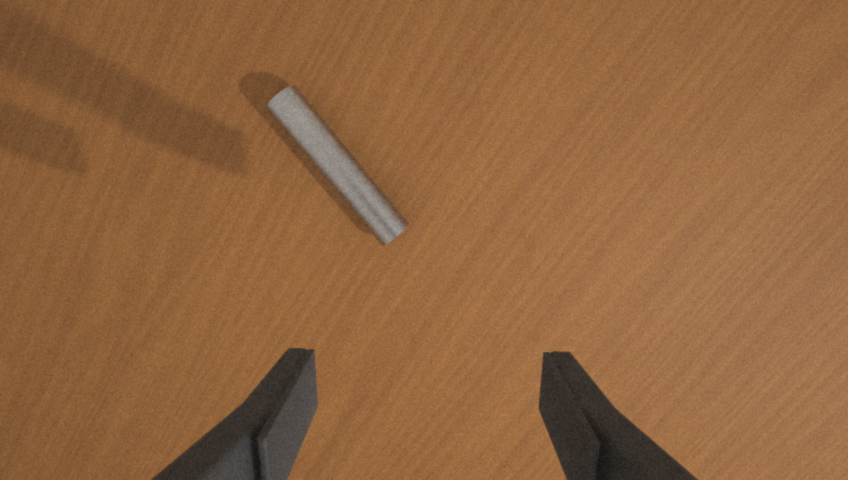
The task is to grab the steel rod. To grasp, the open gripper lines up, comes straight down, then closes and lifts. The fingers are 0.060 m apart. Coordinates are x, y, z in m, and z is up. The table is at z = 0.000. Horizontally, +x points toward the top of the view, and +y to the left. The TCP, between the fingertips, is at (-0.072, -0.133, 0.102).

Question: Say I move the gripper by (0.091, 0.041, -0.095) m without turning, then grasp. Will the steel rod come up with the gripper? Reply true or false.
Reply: false

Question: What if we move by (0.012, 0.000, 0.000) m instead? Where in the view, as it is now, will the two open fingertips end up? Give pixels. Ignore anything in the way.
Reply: (313, 336) and (543, 339)

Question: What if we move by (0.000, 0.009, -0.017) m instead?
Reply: (302, 346) and (496, 348)

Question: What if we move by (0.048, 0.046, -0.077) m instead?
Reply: (249, 174) and (390, 175)

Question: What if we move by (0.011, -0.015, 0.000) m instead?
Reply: (371, 341) and (601, 344)

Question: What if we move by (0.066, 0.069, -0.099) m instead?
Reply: (217, 130) and (345, 131)

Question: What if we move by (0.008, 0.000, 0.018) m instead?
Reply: (292, 391) and (564, 395)

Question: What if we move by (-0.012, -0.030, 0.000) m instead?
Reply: (429, 417) and (648, 421)
